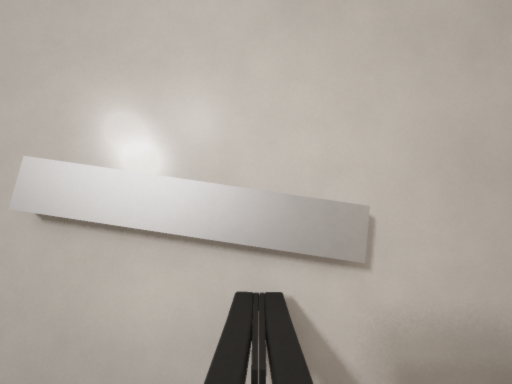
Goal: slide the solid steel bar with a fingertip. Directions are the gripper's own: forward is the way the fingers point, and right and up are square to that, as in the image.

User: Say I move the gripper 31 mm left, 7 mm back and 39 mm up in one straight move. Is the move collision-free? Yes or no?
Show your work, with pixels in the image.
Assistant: Path of the gripper's tip: (259, 300) to (180, 228)
Height above the table: 10 mm to 33 mm
Nothing is in the way.
Answer: Yes
